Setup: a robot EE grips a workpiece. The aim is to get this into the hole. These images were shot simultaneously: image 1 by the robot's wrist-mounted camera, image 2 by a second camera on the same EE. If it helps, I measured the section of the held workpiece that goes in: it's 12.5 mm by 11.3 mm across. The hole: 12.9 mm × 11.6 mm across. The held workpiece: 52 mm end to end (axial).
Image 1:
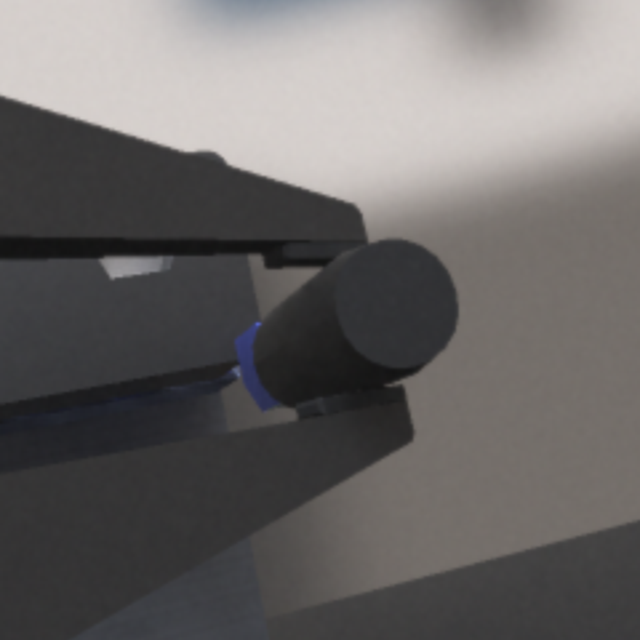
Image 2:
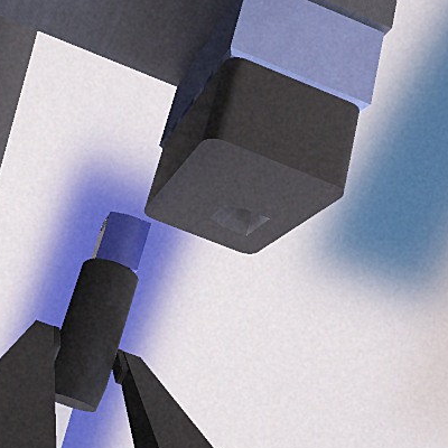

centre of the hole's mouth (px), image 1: (134, 237)
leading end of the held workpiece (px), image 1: (281, 369)
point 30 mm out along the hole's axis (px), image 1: (163, 177)
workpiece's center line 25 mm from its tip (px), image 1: (327, 342)
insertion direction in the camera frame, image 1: [-0.30, 0.28, 0.91]
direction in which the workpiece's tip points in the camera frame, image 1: [-0.29, 0.27, 0.92]
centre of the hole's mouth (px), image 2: (237, 219)
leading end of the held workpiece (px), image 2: (125, 223)
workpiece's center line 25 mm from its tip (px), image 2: (99, 305)
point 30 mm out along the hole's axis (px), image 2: (210, 326)
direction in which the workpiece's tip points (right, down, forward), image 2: [0.31, -0.89, 0.33]
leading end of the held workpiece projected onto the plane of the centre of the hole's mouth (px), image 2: (129, 210)
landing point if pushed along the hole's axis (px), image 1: (275, 373)
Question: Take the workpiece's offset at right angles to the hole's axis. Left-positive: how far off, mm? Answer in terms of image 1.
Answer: -22.7 mm
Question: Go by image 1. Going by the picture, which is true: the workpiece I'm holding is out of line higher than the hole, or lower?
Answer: lower
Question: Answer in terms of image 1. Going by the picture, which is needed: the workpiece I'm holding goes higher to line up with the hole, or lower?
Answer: higher
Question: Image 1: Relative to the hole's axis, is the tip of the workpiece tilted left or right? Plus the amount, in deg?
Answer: 0°
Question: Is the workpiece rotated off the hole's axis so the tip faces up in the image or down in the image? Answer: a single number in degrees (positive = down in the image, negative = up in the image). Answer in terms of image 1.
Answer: 0
